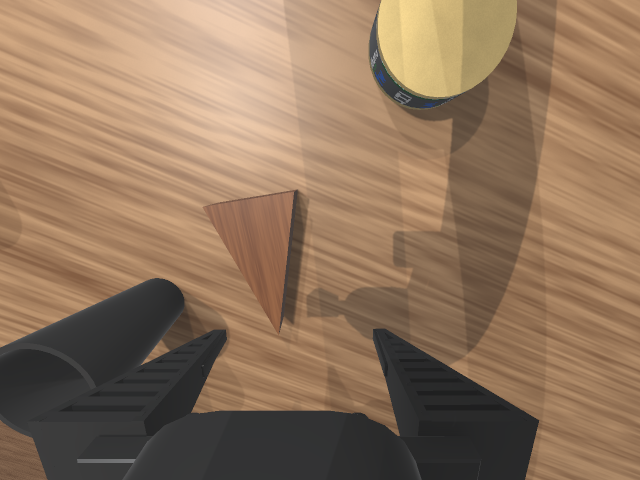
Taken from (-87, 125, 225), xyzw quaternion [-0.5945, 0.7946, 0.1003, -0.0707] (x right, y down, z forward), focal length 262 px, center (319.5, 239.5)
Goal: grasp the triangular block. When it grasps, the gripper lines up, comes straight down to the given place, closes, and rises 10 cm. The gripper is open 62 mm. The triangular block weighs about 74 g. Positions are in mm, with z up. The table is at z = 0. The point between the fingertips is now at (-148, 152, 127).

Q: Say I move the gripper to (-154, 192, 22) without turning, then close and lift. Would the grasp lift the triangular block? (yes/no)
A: yes

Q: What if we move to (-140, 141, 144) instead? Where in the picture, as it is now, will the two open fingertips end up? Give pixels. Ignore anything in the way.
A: (233, 336) and (408, 335)

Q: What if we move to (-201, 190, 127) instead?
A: (193, 447) and (322, 447)

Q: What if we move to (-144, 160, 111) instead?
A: (221, 311) and (349, 310)

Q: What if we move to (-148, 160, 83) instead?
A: (241, 292) and (346, 292)

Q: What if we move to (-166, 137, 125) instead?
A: (275, 357) and (415, 357)

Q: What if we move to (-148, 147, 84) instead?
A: (261, 288) and (367, 287)
